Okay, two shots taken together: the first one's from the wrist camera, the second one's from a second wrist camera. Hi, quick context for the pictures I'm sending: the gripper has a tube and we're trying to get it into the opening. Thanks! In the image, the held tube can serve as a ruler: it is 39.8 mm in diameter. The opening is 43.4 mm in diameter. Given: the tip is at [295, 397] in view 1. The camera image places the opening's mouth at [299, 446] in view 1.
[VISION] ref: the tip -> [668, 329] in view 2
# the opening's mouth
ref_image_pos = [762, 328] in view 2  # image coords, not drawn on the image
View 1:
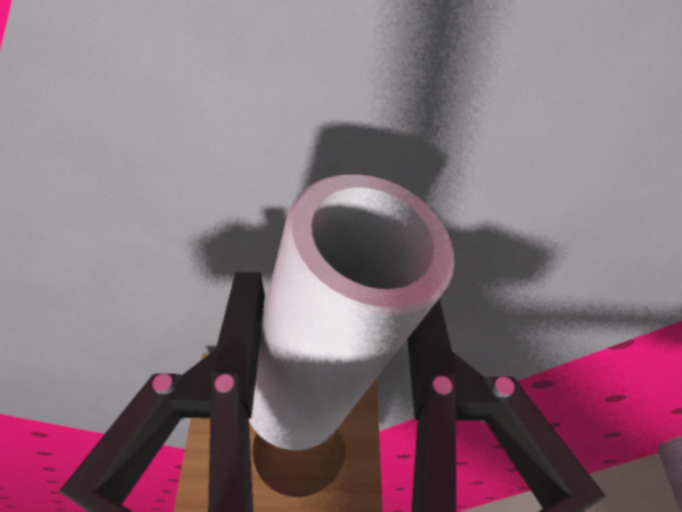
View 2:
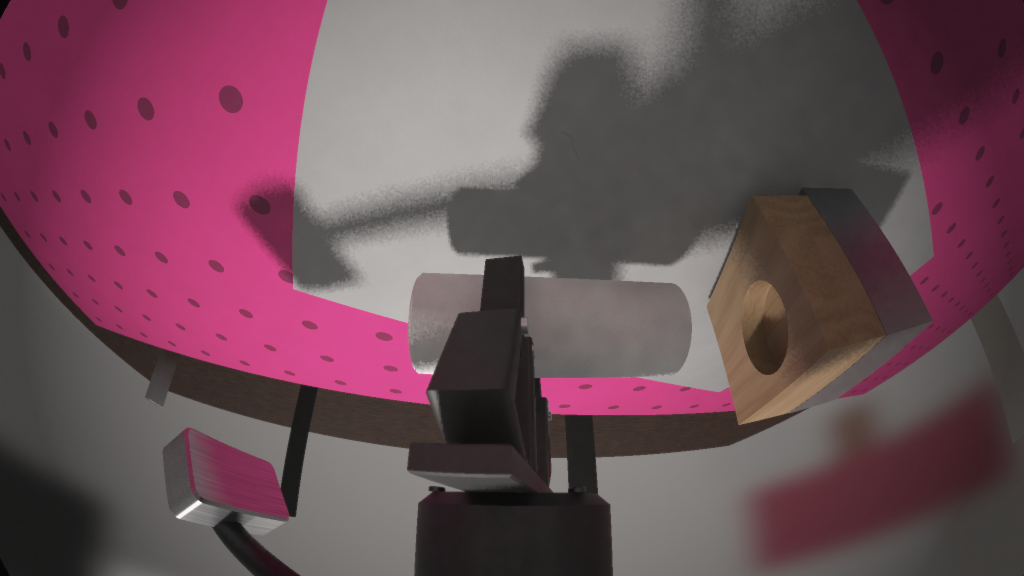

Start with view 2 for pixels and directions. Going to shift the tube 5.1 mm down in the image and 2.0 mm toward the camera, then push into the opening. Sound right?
Not yet. Tilt the tube's back end 6° down in the image and 12° away from the camera, pivoting on its tip. Then make that move, and guide it straight in.
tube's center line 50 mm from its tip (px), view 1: [322, 341]
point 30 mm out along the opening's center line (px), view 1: [295, 425]
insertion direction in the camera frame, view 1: [-0.01, 0.59, 0.81]
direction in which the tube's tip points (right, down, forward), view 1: [-0.23, 0.57, 0.79]
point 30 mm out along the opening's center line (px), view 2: [705, 336]
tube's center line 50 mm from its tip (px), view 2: [555, 328]
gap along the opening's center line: 46.5 mm
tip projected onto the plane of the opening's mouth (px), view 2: [759, 317]
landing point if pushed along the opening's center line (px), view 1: [301, 434]
